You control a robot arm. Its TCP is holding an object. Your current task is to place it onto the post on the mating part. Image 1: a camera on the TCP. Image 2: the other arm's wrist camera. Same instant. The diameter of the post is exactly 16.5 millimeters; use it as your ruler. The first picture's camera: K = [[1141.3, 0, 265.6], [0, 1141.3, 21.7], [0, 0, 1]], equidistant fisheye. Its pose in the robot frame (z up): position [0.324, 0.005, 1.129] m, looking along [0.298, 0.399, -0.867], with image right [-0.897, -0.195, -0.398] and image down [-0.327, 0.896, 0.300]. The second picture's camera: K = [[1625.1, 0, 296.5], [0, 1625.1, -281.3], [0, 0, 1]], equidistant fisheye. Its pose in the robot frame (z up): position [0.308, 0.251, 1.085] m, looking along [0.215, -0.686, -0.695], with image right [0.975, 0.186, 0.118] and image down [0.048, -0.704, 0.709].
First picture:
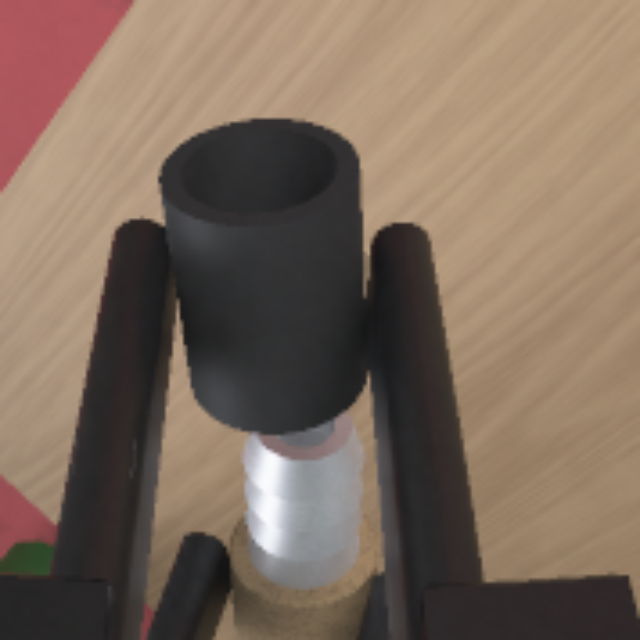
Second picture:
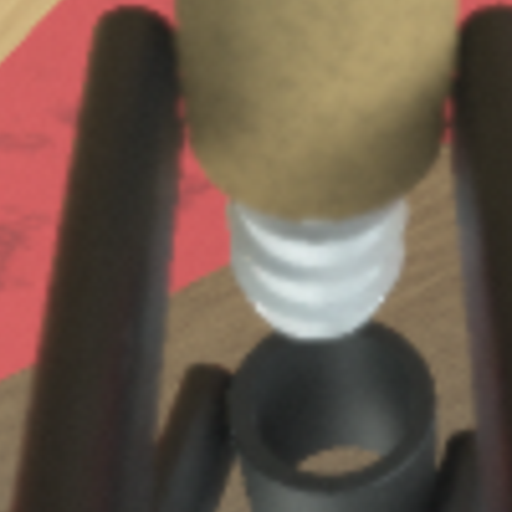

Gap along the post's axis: 14.5 mm
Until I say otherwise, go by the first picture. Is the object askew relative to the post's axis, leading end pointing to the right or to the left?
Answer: Right
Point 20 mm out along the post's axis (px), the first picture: (303, 312)
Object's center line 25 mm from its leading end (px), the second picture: (343, 495)
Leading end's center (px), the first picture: (279, 373)
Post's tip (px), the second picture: (316, 282)
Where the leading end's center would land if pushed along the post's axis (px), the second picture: (332, 331)
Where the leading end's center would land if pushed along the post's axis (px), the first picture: (280, 453)
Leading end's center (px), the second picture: (331, 400)
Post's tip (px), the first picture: (303, 425)
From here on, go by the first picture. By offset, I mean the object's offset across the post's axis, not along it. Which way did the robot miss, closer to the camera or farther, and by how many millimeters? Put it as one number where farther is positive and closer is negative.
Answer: -5.0 mm
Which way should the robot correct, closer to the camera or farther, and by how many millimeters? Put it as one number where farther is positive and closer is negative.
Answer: +5.0 mm
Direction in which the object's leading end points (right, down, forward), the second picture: [-0.07, -0.78, -0.63]
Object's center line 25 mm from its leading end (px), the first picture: (262, 203)
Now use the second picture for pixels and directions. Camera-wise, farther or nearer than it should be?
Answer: Nearer
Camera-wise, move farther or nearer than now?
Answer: Farther
